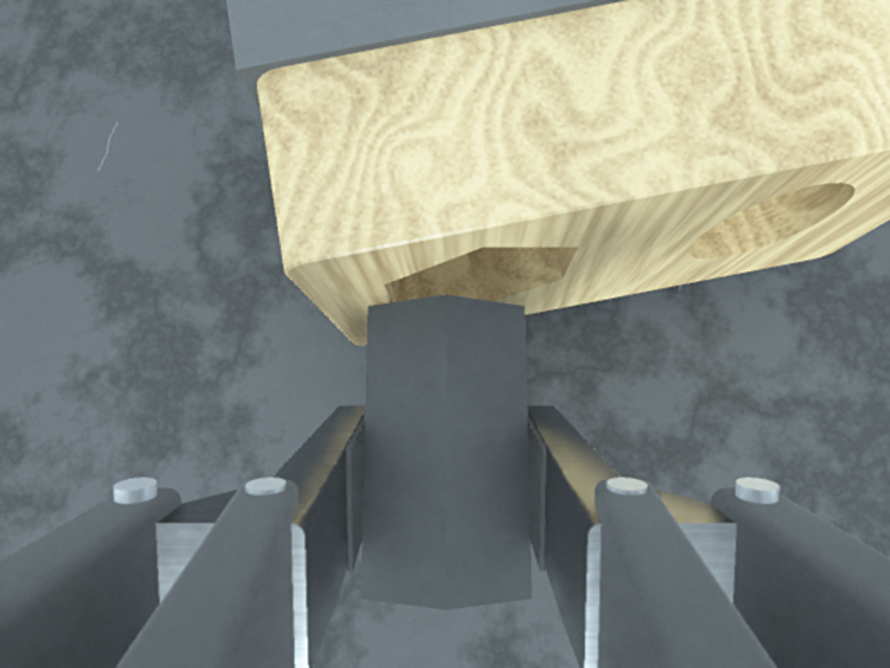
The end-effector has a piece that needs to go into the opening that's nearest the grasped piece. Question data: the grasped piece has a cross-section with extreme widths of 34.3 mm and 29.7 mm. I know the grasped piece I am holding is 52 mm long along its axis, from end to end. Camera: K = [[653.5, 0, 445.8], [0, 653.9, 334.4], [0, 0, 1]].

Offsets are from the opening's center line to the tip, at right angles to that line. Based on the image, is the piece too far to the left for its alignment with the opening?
Yes
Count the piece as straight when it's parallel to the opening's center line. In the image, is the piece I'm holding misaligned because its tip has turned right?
Yes
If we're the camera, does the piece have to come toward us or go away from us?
toward us
